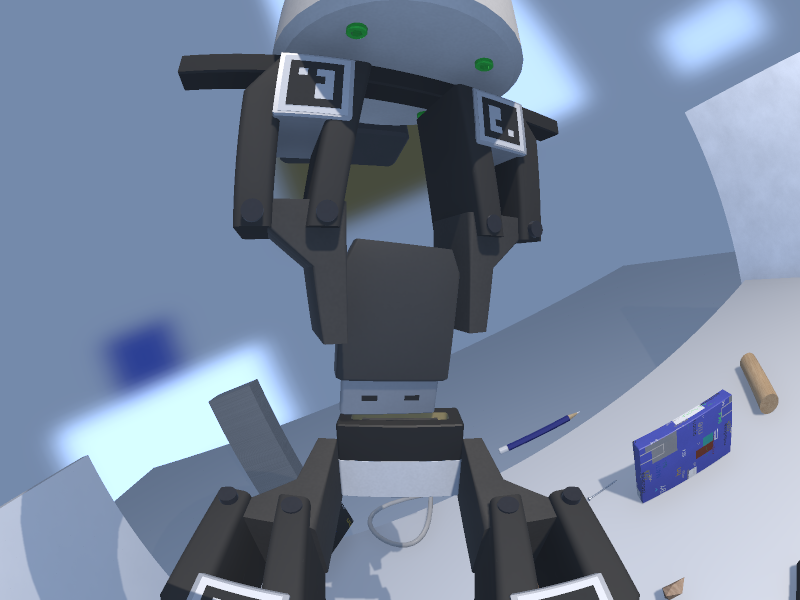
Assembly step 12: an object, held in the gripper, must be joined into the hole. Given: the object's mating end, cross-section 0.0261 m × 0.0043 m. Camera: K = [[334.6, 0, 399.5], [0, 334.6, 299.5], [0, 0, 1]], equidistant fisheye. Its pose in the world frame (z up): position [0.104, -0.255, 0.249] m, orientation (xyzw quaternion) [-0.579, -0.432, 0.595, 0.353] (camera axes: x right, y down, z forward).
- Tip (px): (387,411)
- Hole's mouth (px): (400,416)
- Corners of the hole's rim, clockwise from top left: (352,412), (447,412), (449,419), (350,419)
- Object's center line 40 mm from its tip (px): (401,263)
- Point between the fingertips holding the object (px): (397,331)
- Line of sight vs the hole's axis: 65°
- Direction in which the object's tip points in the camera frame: [-0.09, 0.99, 0.08]
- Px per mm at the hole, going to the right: 3.6
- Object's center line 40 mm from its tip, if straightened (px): (386,262)
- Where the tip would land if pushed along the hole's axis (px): (387,417)

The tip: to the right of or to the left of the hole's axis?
Left

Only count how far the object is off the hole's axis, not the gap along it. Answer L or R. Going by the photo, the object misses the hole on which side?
L

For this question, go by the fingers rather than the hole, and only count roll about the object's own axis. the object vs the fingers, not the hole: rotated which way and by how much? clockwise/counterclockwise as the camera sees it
clockwise, 7°

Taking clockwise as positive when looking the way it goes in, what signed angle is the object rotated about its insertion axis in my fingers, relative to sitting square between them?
7°

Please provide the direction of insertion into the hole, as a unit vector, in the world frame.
[0.00, -0.39, -0.92]

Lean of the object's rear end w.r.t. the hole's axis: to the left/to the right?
Right

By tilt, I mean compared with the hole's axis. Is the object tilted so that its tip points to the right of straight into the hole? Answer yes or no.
no

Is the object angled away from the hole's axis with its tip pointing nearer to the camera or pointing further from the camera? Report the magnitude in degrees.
0°

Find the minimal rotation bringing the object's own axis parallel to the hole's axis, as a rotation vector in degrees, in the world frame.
[5, 0, 0]

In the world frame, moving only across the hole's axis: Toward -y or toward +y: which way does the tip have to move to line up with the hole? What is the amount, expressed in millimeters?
+y, 3.1 mm

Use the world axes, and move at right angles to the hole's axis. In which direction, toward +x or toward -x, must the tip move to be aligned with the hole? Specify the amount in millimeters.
-x, 0.8 mm

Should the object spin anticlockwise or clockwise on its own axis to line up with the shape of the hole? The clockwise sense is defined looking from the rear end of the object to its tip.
Clockwise

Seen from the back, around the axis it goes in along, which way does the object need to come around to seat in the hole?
Clockwise

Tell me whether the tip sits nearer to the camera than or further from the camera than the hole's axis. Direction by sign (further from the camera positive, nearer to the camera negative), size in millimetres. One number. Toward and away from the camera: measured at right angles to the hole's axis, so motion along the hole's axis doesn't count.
-0.4
